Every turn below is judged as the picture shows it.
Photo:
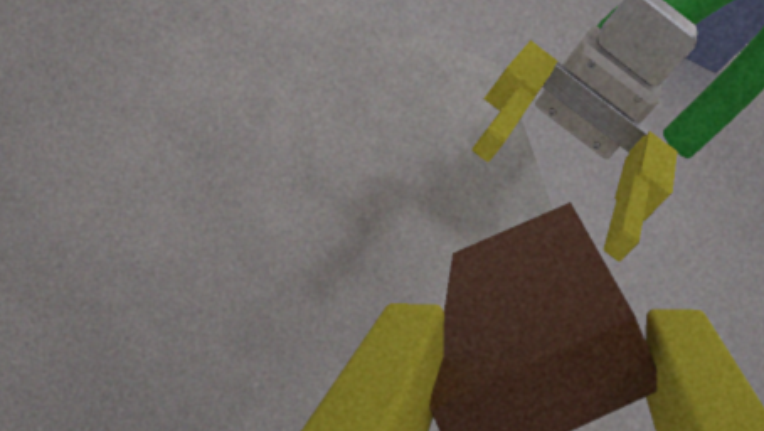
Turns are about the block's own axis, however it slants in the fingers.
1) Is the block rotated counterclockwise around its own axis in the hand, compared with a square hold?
yes
